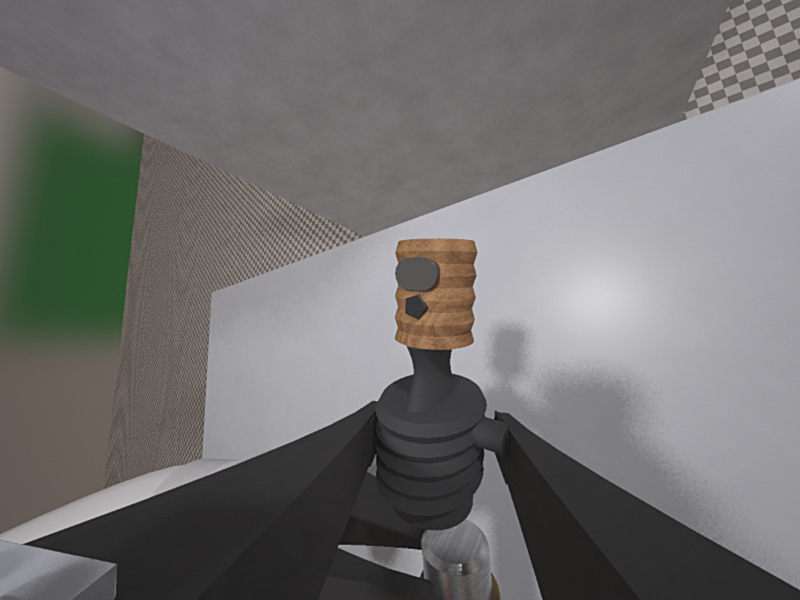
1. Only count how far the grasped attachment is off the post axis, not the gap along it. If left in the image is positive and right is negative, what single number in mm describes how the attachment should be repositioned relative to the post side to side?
-7.7 mm
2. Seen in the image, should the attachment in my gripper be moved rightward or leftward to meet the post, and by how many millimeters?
Rightward, 7.7 mm
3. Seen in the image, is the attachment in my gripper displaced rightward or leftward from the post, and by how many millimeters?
Leftward, 7.7 mm
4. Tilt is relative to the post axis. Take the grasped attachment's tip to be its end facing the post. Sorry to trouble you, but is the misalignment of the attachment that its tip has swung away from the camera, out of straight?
Yes
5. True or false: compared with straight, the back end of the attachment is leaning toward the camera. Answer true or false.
true
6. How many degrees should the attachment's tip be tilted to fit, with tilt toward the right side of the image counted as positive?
6°
